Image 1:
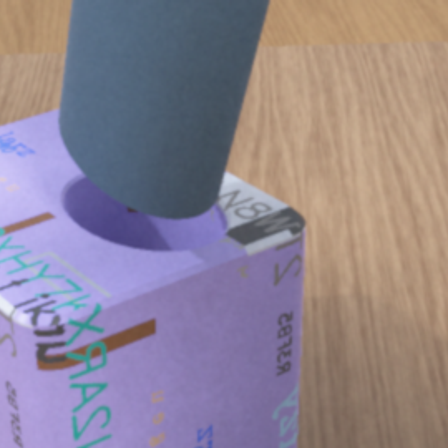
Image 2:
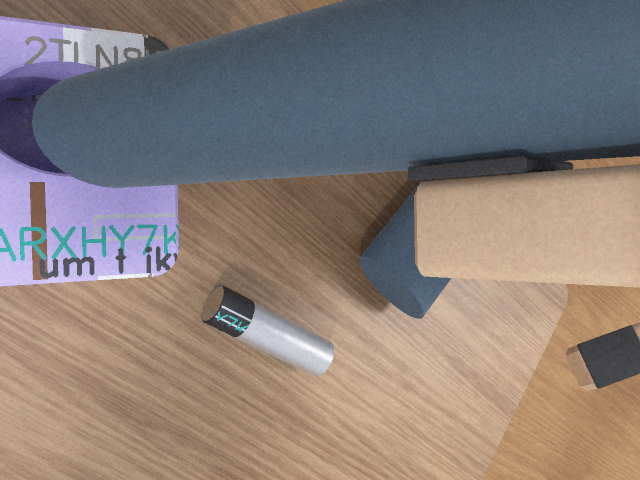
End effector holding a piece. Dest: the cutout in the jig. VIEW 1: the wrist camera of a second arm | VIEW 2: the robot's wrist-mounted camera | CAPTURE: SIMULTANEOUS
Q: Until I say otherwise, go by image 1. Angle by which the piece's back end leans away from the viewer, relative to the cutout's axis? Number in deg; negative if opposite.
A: -16

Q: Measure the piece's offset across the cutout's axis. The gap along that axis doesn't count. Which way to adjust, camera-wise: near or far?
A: Far.

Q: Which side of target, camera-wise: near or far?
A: Near.

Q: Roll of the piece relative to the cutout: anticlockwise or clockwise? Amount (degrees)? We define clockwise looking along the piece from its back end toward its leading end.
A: Clockwise, 1 degree

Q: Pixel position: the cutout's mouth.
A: [143, 206]

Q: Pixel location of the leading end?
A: [138, 149]

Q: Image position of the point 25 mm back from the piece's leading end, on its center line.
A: [162, 24]

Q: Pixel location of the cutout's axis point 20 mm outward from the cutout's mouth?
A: [139, 102]

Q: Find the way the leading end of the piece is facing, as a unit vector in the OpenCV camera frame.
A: [-0.13, 0.58, 0.81]

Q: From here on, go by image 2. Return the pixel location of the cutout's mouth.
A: [72, 118]

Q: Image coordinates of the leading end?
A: [114, 131]

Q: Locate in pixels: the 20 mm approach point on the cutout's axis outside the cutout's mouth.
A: [90, 105]

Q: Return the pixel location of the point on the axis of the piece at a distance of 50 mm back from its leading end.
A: [280, 105]

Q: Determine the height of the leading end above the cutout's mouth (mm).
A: 14.5 mm

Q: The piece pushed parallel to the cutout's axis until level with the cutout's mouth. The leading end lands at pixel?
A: [100, 138]

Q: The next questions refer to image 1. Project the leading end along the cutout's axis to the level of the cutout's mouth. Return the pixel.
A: [142, 224]
